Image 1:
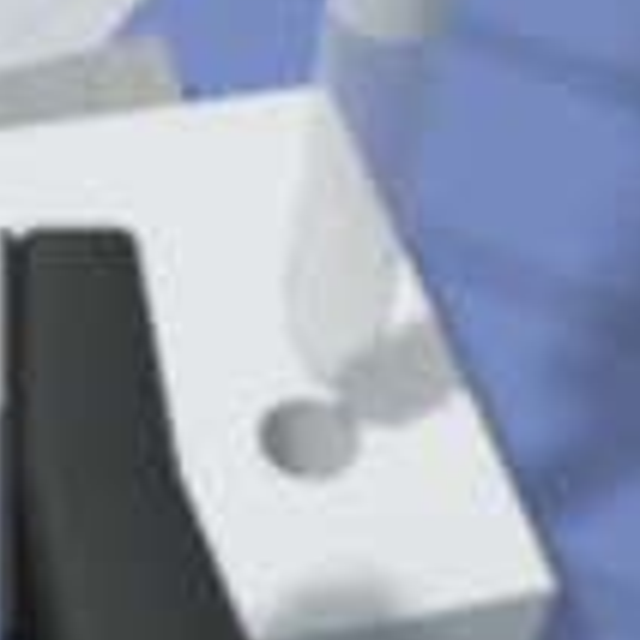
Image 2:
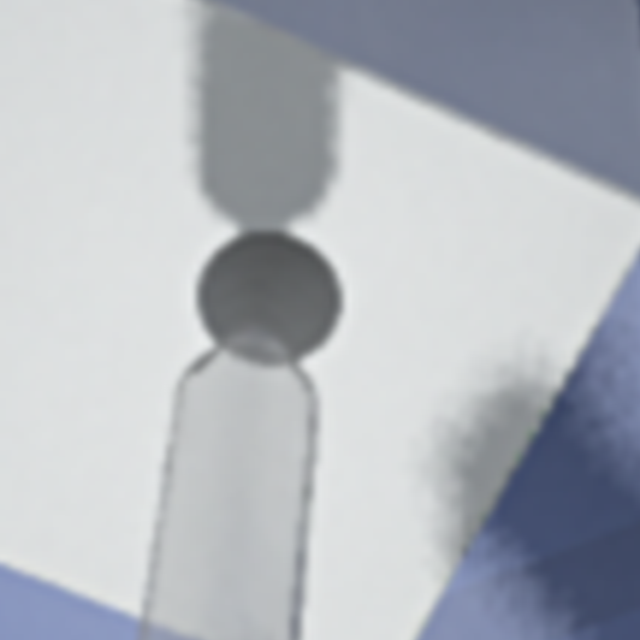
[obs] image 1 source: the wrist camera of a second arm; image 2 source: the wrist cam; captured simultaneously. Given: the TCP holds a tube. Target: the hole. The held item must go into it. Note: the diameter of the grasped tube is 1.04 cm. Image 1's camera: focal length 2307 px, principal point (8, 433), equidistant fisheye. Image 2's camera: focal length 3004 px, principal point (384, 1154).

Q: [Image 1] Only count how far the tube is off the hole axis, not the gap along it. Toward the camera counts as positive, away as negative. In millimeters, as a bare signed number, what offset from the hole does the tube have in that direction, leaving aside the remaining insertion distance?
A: -1

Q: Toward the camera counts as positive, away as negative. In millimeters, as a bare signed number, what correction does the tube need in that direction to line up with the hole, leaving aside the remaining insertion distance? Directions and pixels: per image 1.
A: 1

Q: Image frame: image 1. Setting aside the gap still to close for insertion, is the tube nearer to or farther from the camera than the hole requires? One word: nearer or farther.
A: farther
